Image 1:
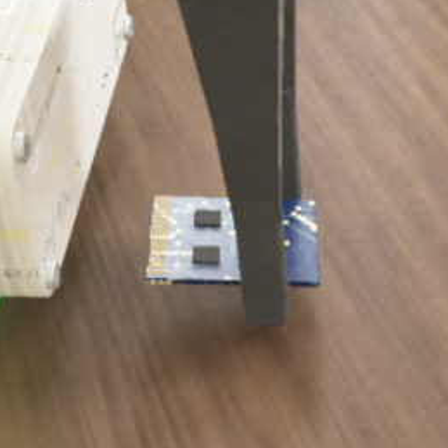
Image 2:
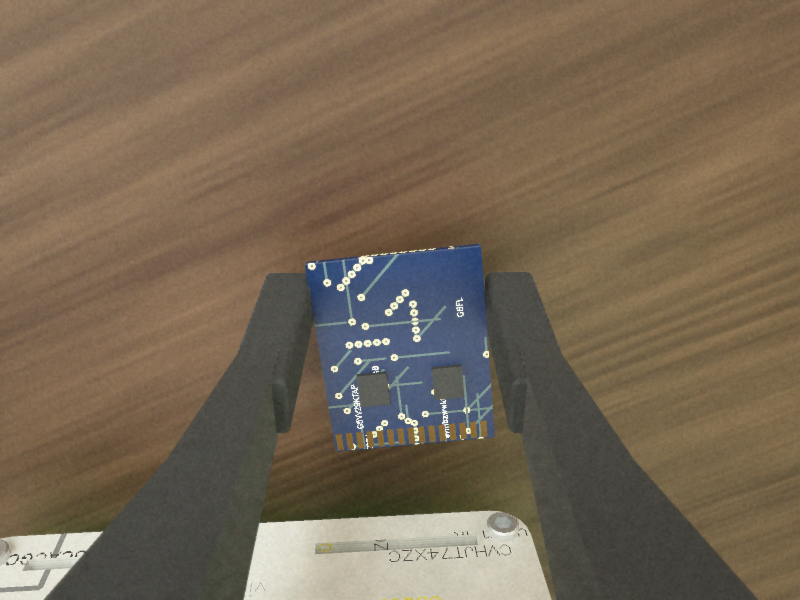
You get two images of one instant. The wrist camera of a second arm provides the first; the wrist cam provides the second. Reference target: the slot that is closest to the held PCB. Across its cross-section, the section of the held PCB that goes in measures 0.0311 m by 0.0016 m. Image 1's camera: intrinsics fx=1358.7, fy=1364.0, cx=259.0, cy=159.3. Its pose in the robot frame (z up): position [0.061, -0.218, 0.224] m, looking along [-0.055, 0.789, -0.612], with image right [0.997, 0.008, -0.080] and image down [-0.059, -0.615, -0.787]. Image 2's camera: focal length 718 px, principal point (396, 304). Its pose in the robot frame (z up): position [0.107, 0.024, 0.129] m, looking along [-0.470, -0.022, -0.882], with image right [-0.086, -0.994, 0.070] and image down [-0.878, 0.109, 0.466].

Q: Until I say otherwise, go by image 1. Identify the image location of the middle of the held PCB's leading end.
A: (150, 238)

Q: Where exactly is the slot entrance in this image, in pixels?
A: (66, 203)

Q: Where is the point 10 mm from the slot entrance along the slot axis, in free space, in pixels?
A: (108, 203)

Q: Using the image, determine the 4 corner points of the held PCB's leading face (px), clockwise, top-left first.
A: (153, 196), (153, 201), (146, 283), (146, 277)

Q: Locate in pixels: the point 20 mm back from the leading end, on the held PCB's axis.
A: (236, 240)

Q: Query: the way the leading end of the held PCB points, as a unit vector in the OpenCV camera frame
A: [-1.00, -0.03, -0.03]

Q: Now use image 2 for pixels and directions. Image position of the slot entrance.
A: (396, 544)

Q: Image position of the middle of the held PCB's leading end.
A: (414, 442)

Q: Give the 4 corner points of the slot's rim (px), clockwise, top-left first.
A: (315, 543), (475, 534), (478, 545), (315, 554)

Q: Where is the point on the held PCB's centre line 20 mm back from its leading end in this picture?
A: (403, 350)

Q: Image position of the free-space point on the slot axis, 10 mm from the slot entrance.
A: (396, 506)

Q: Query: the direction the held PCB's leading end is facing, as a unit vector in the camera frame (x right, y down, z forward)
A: [0.11, 0.93, 0.36]

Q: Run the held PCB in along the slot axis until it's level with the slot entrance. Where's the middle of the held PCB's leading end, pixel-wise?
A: (414, 517)

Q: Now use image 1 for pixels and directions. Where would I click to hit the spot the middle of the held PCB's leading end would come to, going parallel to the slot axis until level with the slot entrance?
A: (67, 238)

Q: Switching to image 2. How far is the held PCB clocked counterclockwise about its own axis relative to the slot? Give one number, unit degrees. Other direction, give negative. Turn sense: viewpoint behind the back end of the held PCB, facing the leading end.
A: -4

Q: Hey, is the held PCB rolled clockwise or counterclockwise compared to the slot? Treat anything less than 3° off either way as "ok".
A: Clockwise

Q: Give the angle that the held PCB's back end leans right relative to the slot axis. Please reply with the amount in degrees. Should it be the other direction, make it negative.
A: -6

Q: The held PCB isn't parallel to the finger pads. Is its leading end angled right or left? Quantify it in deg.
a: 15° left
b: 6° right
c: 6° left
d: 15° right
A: b

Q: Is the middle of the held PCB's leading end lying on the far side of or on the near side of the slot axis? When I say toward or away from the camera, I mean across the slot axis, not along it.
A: Far side

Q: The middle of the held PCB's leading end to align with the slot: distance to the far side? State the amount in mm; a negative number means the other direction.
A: -7

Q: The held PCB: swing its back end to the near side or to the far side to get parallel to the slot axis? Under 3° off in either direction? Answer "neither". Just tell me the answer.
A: Near side
